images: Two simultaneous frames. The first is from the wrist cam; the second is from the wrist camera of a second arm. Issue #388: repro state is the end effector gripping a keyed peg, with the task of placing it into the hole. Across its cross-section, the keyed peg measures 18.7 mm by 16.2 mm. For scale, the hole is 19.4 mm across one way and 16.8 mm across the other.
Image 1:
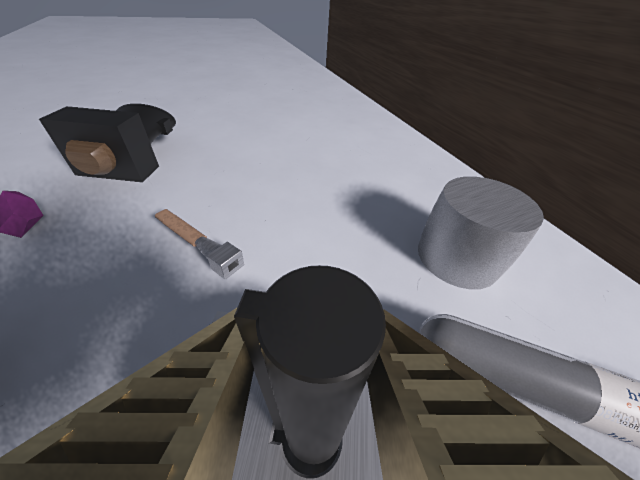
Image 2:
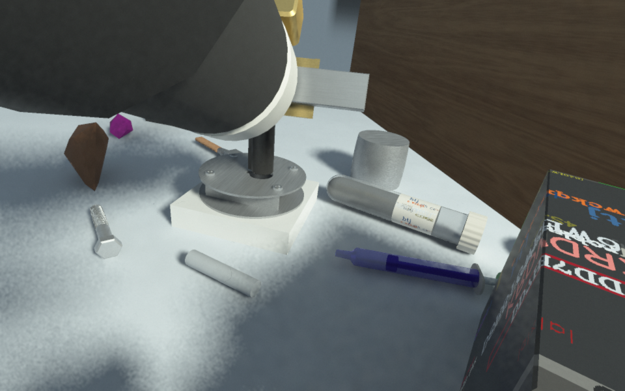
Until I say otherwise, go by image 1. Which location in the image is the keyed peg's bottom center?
(313, 428)
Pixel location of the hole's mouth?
(311, 436)
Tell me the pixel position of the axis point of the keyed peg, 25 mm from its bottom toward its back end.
(315, 402)
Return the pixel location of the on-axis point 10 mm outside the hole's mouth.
(312, 428)
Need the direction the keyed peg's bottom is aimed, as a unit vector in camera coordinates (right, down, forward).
[-0.02, 0.71, 0.70]
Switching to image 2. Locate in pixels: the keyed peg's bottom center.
(262, 170)
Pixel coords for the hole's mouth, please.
(260, 173)
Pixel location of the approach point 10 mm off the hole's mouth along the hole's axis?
(261, 161)
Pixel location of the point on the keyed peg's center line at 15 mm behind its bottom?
(263, 151)
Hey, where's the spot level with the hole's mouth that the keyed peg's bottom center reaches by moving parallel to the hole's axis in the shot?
(262, 173)
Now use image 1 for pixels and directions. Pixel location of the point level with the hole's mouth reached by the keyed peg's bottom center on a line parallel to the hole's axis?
(313, 429)
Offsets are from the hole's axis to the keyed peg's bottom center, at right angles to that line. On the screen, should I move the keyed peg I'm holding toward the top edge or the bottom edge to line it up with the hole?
bottom
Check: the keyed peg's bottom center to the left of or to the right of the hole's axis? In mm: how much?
right, 0.7 mm
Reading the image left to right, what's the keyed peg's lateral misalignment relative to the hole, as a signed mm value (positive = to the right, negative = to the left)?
+0.7 mm
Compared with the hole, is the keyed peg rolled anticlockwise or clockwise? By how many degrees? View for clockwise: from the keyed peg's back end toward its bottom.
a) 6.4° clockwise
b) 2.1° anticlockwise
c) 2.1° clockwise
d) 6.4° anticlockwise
c
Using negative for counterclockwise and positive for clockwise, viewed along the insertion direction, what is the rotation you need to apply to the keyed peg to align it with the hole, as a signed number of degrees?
-2.1°
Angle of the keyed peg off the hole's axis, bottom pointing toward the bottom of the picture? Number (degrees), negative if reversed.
-0.4
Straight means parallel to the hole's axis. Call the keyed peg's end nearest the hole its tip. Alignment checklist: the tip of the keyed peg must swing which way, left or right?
left
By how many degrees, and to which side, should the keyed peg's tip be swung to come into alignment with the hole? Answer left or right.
1.5 degrees, left
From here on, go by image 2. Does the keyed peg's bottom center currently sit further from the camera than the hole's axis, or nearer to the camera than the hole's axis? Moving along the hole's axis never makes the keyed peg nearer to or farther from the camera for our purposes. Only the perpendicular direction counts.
further
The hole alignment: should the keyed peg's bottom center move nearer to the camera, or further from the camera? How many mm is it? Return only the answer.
nearer, 1.5 mm
